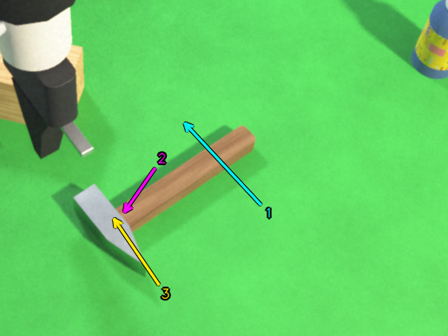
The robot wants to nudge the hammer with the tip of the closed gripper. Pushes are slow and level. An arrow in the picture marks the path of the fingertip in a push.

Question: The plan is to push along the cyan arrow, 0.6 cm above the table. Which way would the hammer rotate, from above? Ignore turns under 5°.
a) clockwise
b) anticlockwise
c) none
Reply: b
